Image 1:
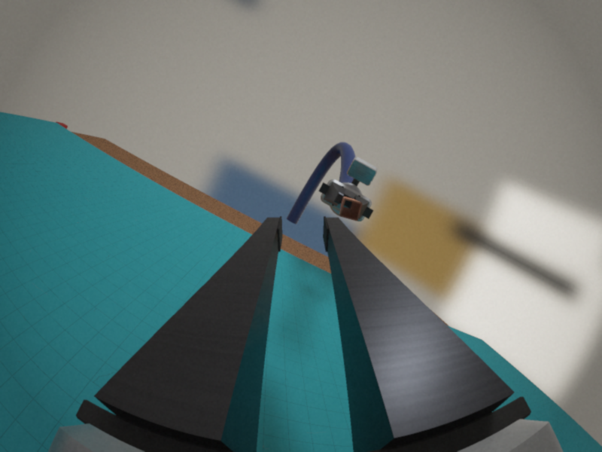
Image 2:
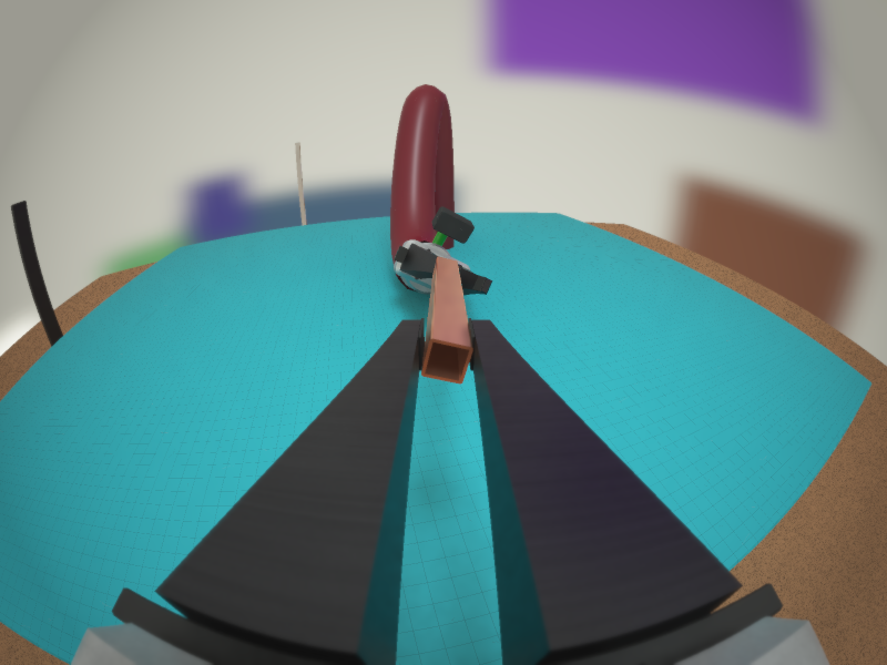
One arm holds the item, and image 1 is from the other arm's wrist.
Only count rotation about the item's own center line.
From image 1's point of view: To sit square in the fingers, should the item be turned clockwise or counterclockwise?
clockwise

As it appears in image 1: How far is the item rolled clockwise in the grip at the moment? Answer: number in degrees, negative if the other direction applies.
-14
